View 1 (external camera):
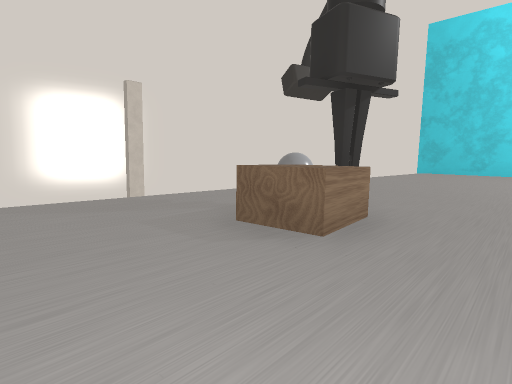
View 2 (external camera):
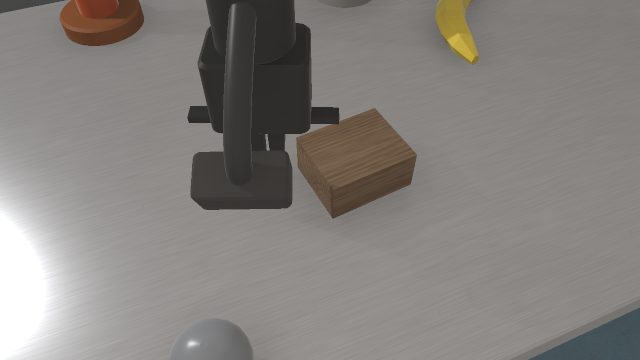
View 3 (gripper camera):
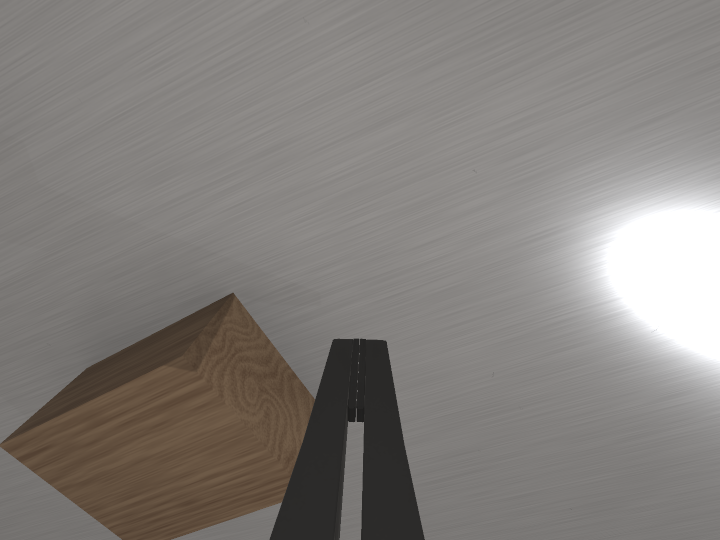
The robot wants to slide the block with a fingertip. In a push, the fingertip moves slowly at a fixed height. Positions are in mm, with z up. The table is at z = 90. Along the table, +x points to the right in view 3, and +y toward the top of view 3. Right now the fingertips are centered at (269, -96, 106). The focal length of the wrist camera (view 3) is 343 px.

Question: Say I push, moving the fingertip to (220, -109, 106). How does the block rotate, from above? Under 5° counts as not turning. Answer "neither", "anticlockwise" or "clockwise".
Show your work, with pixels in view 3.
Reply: The push goes from (359, 344) to (222, 371).
In view 3, it goes mostly left.
The center of mass is at (184, 423). Projected to the push's height, it's at (187, 419).
The push's line passes above the center of mass.
Pushing left, above the center of mass, turns it counterclockwise.
Answer: anticlockwise

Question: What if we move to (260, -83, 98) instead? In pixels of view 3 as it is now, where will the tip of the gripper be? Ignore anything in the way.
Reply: (333, 298)
